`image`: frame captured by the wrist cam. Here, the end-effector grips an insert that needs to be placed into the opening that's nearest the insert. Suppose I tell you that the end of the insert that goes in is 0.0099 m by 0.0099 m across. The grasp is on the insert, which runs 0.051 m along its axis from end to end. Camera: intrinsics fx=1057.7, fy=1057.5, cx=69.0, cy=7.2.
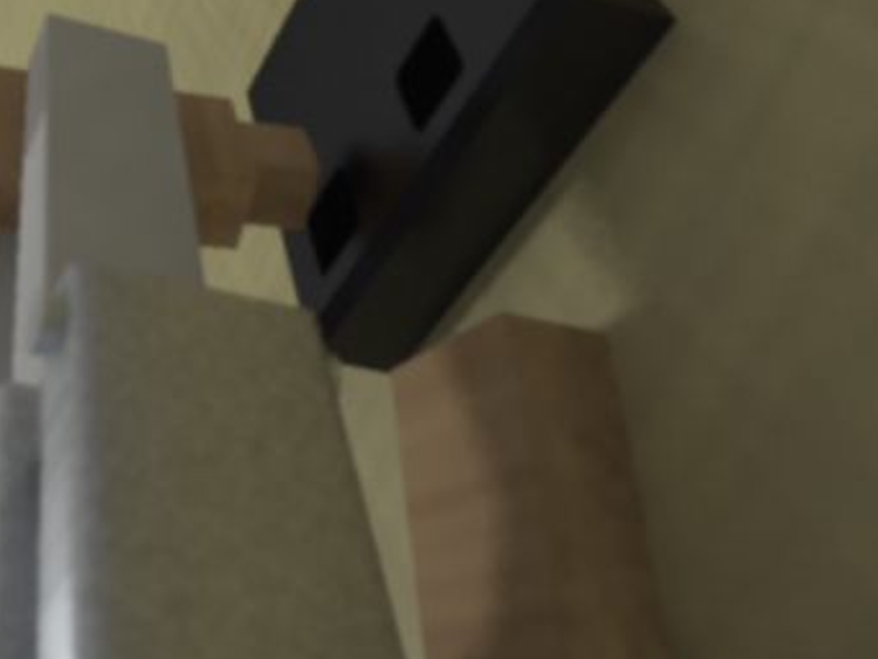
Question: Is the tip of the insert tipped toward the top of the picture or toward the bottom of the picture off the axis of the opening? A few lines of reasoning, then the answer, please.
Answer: Tip at (302, 178)
30 mm back along its center line: (73, 152)
If it were straight, that would be at (81, 127)
The difference has a component of 26.5 px toward the bottom of the picture
At about 8.07 px/mm, that's 26.5 / 8.07 = 3.3 mm
Its tail end leans asin(3.3 / 30) = 6° that way, so its tip points toward the top of the picture
So: Up

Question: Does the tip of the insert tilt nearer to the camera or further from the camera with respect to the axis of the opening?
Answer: Nearer

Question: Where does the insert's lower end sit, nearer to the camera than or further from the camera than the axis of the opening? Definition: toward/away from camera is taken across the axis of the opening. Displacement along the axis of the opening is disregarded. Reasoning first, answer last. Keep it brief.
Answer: Tip at (302, 178), opening at (331, 220)
Gap along the axis ≈ 3.2 mm
Pushed straight in, it lands at (325, 183)
Its miss has a component of 13.2 px further from the camera
Scale that way ≈ 3.63 px/mm
Offset = 13.2 / 3.63 = 3.6 mm
So: Further

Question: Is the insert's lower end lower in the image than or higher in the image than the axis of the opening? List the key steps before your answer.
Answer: Tip at (302, 178), opening at (331, 220)
Gap along the axis ≈ 3.2 mm
Pushed straight in, it lands at (325, 183)
Its miss has a component of 34.3 px toward the top of the picture
Scale that way ≈ 7.9 px/mm
Offset = 34.3 / 7.9 = 4.3 mm
So: Higher

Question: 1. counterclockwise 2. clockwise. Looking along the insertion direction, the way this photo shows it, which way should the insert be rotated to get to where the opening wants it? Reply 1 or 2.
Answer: 2

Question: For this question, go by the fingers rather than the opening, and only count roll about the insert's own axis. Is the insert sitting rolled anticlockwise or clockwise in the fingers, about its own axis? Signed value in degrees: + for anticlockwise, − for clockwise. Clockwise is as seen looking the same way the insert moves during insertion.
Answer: 8
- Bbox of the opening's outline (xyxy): [305, 162, 360, 280]
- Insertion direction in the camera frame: [0.95, 0.24, 0.19]
